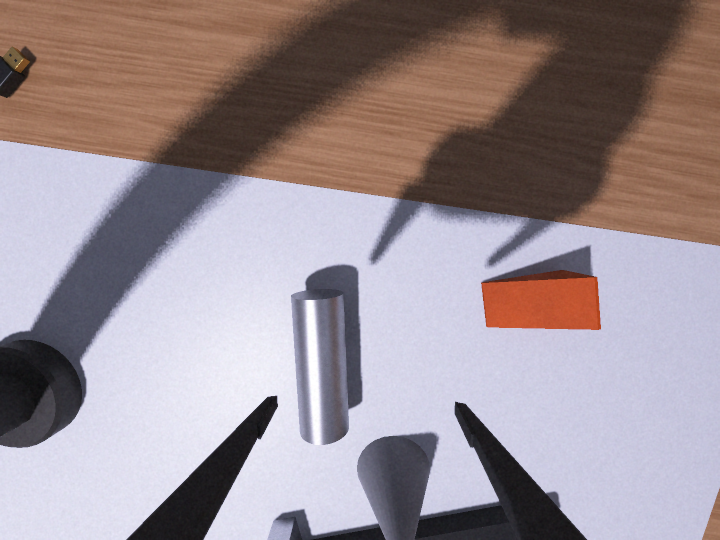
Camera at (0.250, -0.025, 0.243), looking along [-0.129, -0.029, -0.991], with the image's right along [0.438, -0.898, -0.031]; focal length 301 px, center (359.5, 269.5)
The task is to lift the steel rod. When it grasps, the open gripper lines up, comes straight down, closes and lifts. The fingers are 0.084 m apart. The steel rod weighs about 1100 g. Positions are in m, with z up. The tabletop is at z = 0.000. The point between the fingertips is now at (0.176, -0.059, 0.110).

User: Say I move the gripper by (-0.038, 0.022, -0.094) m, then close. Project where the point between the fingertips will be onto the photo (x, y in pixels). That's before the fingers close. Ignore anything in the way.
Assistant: (321, 364)

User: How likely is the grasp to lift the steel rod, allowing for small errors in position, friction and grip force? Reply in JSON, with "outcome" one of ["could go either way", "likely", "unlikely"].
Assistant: {"outcome": "likely"}

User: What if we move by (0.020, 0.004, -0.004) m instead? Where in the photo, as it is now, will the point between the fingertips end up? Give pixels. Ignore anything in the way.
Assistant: (377, 361)

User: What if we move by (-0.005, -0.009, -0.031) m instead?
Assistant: (375, 387)

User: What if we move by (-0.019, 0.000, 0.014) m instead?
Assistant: (345, 458)

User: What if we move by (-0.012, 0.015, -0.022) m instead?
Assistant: (331, 388)
